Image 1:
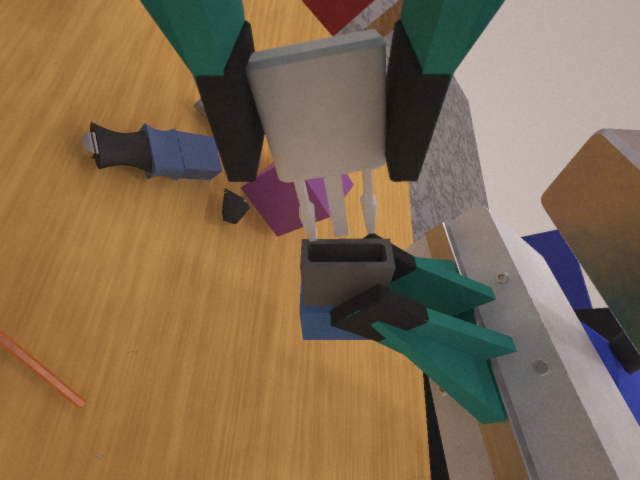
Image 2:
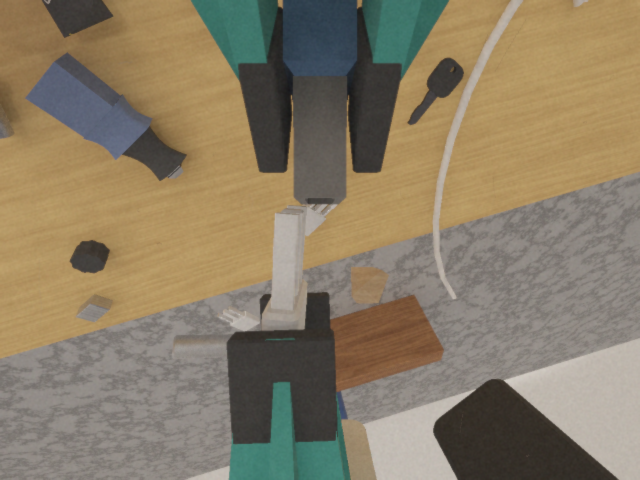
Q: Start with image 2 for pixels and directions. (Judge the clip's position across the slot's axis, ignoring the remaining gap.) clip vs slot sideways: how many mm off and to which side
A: 5.9 mm, left

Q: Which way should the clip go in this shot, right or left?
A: It should go right.

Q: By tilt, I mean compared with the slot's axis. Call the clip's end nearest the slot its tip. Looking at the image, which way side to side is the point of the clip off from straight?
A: Right

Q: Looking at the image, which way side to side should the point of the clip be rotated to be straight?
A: Left

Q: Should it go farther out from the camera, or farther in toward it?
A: Farther in toward the camera, 1.6 mm.

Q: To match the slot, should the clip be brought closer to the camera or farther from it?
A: Closer

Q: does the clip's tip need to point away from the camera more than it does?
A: yes

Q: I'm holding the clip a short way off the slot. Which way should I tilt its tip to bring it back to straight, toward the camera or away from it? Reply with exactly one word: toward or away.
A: away
